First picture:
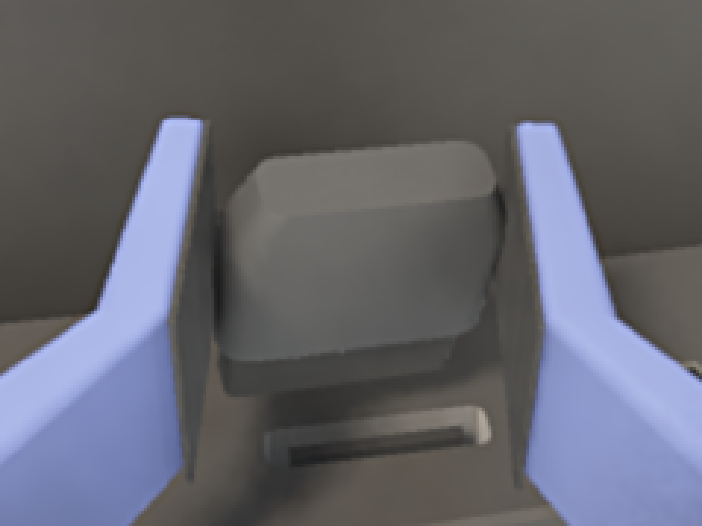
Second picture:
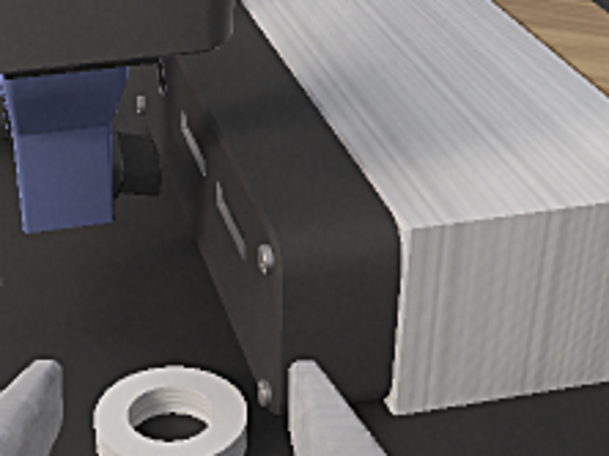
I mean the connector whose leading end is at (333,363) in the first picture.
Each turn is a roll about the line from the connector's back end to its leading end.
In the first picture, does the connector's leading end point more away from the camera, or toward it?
away

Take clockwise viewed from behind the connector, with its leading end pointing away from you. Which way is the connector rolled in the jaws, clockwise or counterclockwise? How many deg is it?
counterclockwise, 16°
